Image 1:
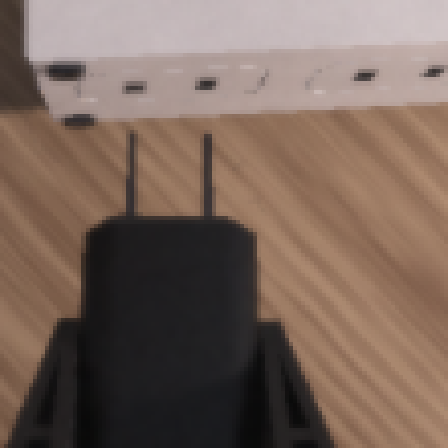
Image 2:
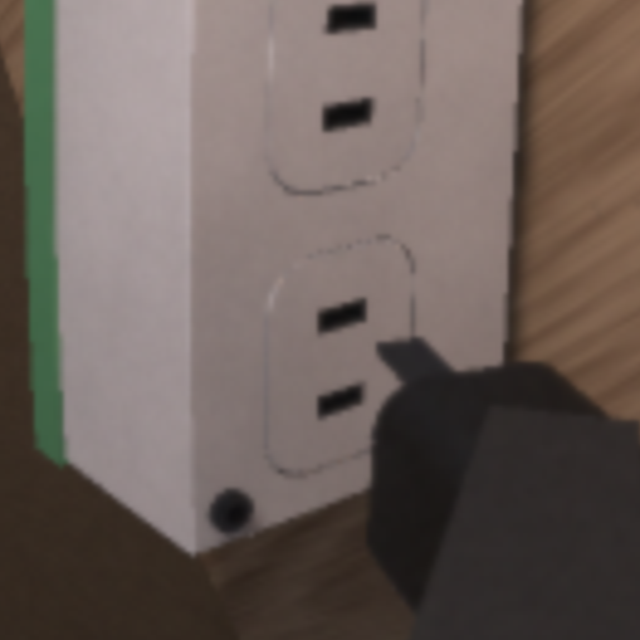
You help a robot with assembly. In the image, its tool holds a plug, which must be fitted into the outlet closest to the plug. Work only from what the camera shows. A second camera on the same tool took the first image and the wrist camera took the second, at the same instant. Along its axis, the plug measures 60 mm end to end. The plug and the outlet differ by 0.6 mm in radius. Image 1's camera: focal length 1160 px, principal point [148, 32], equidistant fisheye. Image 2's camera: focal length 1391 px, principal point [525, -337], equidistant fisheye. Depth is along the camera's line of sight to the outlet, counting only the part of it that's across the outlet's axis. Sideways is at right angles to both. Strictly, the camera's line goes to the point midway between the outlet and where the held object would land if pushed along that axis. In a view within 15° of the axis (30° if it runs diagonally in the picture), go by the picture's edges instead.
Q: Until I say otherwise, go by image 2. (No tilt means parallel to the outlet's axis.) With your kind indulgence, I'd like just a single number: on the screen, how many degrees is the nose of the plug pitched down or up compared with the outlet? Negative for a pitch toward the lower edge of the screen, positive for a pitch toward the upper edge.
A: +14°
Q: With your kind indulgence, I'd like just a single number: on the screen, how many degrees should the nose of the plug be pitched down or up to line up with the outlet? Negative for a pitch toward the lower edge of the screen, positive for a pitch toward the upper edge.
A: -14°
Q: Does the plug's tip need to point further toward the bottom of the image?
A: Yes
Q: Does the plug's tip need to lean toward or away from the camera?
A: It needs to lean toward the camera.
